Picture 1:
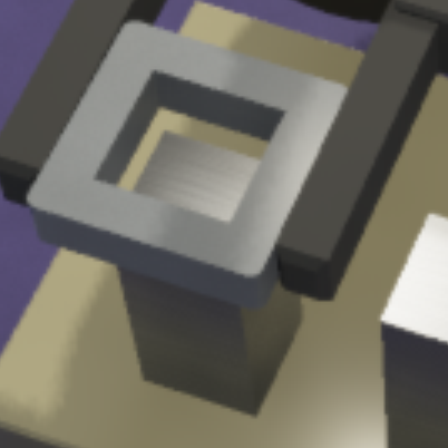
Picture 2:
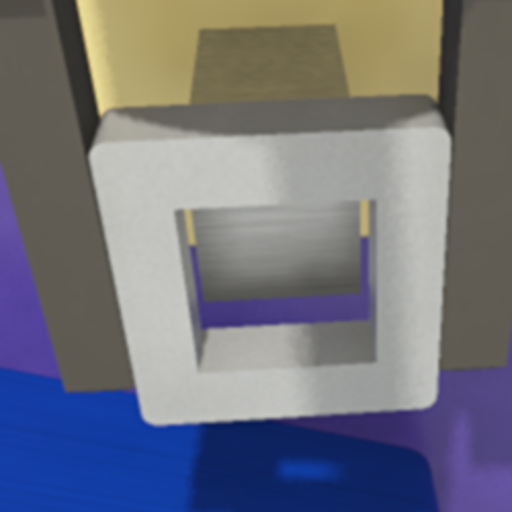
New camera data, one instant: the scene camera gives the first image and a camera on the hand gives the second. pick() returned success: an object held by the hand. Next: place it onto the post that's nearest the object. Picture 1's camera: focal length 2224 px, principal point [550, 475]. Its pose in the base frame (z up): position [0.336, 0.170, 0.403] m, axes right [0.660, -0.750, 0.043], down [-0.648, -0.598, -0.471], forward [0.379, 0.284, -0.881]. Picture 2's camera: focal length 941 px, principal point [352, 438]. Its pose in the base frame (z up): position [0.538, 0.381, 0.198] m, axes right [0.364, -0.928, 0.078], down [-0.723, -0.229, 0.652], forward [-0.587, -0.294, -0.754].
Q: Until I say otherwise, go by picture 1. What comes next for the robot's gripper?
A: It's lined up and straight, so slide it straight on.

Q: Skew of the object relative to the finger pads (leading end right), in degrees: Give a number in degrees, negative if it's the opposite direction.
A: 0
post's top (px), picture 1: [199, 200]
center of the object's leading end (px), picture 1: [196, 181]
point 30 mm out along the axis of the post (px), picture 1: [181, 95]
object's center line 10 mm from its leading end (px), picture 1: [191, 147]
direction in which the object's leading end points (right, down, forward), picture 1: [-0.05, 0.47, 0.88]
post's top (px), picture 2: [277, 226]
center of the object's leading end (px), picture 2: [280, 250]
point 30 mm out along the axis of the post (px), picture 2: [281, 347]
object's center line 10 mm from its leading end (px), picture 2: [282, 288]
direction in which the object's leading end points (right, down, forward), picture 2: [-0.08, -0.65, 0.75]
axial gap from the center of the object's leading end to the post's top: 6.3 mm
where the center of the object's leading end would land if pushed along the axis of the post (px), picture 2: [279, 228]
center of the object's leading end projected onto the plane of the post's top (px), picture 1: [200, 202]
